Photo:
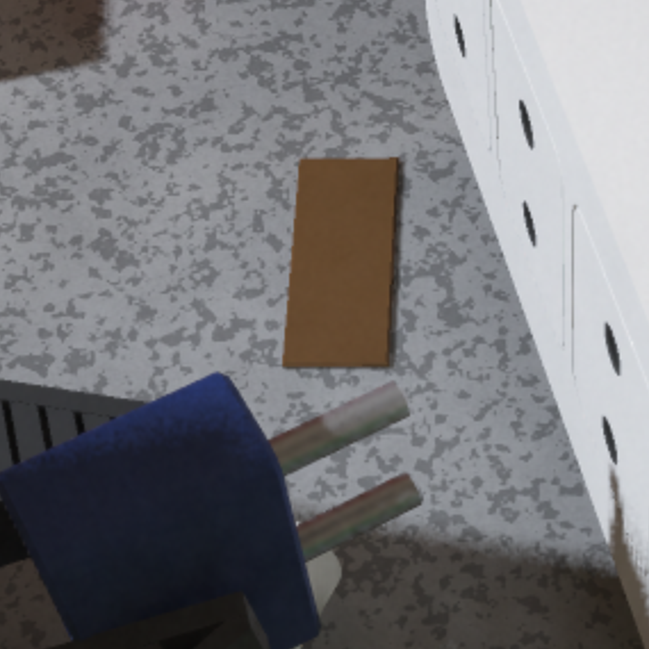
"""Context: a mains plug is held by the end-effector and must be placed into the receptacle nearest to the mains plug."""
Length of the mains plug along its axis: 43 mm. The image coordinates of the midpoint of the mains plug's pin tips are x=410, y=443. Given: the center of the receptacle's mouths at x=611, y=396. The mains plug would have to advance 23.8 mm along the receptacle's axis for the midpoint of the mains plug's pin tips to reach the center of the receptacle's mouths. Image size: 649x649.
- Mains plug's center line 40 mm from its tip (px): x=84, y=602
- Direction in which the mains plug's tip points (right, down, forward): [0.86, -0.44, 0.27]
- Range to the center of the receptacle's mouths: 22.5 cm
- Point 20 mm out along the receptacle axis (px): x=443, y=438
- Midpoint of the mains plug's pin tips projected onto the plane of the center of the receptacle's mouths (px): x=610, y=392
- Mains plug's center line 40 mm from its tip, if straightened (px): x=59, y=532
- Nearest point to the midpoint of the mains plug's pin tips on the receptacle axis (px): x=411, y=447
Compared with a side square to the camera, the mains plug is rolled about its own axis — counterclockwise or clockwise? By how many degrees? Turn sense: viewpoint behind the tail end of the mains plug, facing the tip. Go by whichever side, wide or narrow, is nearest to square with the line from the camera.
Counterclockwise, 31.0 degrees
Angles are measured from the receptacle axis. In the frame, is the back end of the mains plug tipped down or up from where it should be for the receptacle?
down
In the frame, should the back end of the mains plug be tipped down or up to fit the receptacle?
up
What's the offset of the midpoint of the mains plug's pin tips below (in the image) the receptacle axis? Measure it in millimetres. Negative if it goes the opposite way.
-0.4
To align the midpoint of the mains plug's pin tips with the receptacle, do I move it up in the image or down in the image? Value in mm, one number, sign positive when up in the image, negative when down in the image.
-0.4
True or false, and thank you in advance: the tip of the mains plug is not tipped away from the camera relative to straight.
False
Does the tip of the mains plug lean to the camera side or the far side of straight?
It leans to the far side, by 7.4°.
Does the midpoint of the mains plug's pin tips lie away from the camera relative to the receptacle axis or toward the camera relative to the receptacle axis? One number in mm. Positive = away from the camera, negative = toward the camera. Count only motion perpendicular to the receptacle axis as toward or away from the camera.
0.0
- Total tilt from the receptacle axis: 13.7 degrees
